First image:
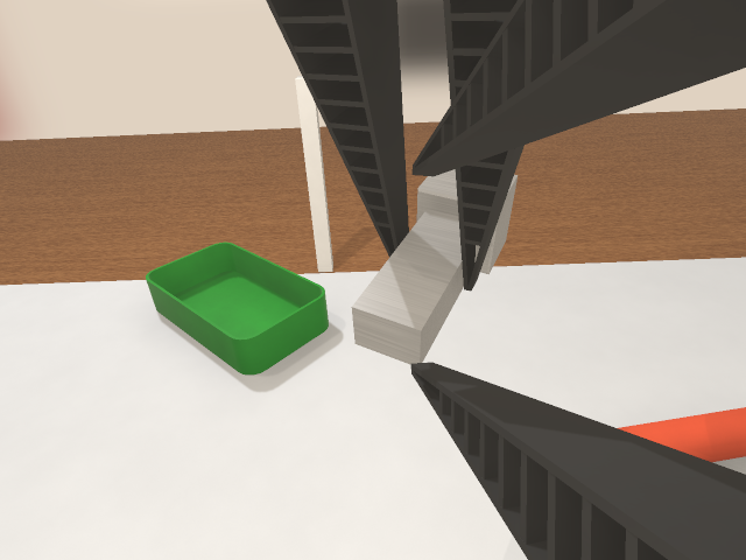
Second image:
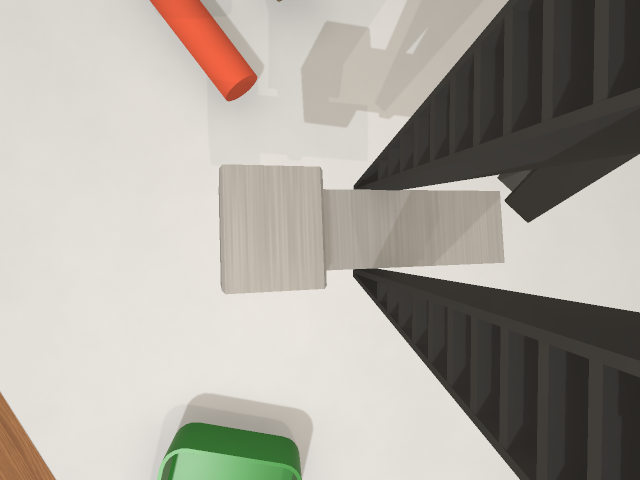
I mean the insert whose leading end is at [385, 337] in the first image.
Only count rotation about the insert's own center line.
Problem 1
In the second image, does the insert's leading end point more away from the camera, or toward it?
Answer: away
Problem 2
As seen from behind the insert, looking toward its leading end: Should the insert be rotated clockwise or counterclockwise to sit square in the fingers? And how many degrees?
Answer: clockwise, 5°
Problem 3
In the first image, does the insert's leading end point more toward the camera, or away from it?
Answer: toward
